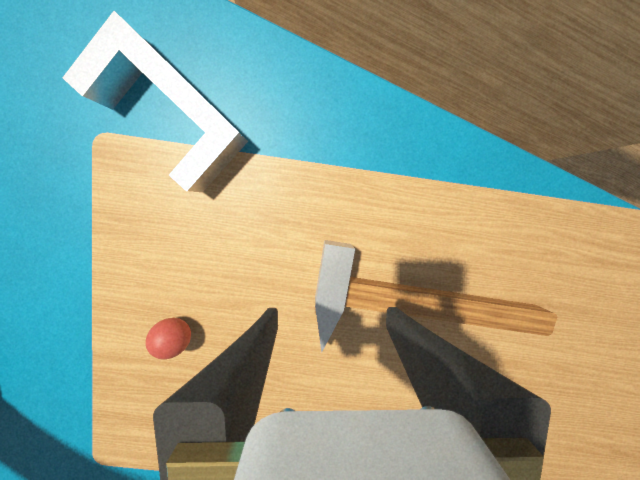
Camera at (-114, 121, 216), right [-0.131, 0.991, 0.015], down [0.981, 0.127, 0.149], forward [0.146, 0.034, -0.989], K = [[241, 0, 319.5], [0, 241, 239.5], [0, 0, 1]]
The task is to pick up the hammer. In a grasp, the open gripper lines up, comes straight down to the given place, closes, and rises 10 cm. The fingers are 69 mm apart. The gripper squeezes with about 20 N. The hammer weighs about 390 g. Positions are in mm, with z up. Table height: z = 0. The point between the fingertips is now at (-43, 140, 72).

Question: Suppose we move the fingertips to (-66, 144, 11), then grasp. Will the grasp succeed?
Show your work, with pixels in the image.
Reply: Open fingertips: (295, 262) and (374, 262)
Their height above the table: 11 mm
Way in: clear.
The fingers overlap it by 13 mm from their tips.
Width at the pads: 26 mm
Once gripped, the pads press on it about 5° from head-on.
Weight: about 390 g
Center of mass: (345, 288), 25 mm horizontally from the middle of where it's gripped
The pads can hold that.
Answer: Yes.
